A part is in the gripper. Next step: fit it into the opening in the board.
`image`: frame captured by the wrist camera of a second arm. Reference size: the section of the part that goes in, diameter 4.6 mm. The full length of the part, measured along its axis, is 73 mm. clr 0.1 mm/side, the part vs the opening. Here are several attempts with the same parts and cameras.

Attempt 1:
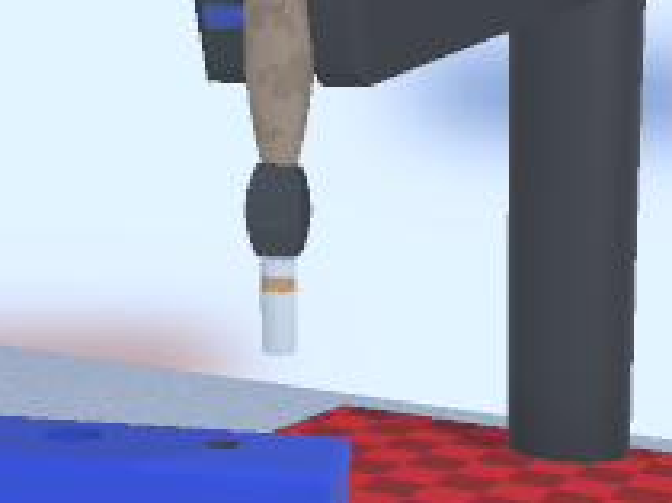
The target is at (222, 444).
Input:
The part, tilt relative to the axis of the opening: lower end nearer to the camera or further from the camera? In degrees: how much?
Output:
nearer, 0.8 deg
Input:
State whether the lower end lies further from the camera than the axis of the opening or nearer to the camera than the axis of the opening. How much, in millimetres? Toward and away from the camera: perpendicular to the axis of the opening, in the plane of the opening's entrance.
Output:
further, 3.6 mm
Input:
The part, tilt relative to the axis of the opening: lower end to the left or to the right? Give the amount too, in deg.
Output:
right, 0.1 deg
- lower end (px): (278, 352)
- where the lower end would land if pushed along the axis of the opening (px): (277, 438)
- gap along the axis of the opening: 12.1 mm

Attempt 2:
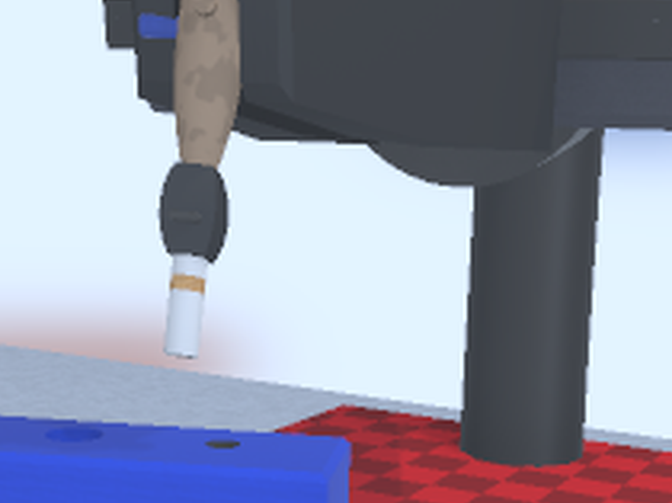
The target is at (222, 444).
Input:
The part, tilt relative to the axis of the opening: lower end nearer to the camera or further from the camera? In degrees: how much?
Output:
nearer, 14.9 deg
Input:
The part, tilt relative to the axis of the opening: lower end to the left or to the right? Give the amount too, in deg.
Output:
left, 6.7 deg
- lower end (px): (180, 355)
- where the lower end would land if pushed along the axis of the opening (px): (182, 443)
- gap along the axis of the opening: 12.1 mm

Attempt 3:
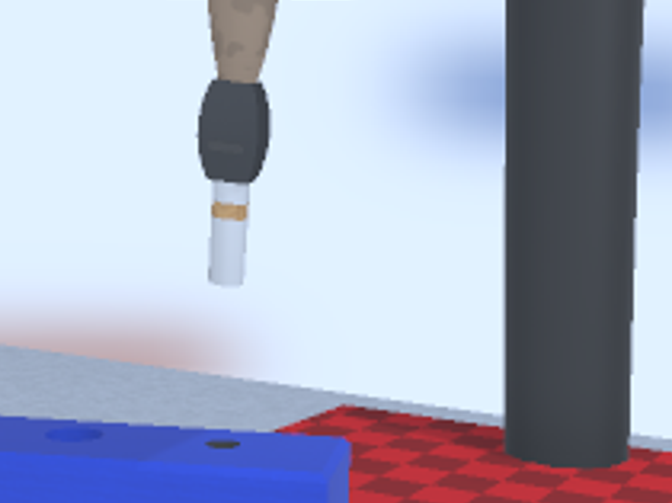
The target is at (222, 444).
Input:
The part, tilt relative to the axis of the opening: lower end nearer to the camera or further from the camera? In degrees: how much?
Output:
further, 5.4 deg
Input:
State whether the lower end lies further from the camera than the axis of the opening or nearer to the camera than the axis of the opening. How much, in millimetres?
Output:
nearer, 0.8 mm
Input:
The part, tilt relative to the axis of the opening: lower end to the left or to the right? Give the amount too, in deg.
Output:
left, 3.9 deg
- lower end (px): (225, 282)
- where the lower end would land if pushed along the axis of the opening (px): (227, 445)
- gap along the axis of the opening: 21.9 mm

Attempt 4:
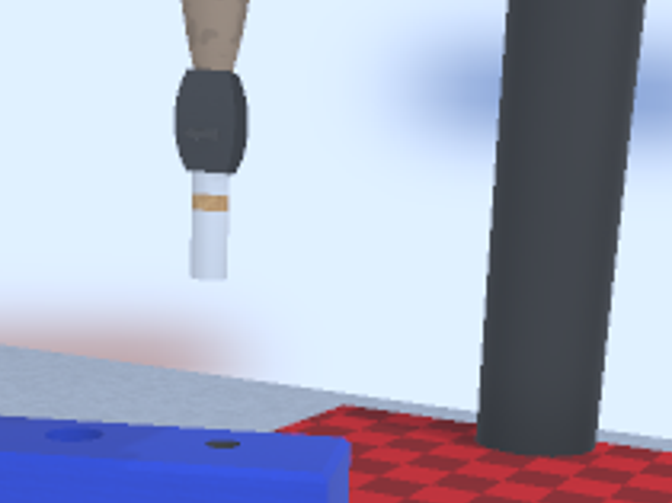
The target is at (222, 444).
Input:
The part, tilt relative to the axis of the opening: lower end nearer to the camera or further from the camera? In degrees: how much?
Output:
nearer, 1.3 deg
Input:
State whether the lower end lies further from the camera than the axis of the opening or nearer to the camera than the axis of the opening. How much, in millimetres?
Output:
nearer, 3.7 mm
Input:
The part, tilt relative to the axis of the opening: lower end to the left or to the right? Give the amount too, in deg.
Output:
left, 2.2 deg
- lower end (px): (208, 278)
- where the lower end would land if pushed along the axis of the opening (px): (211, 450)
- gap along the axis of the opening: 22.7 mm
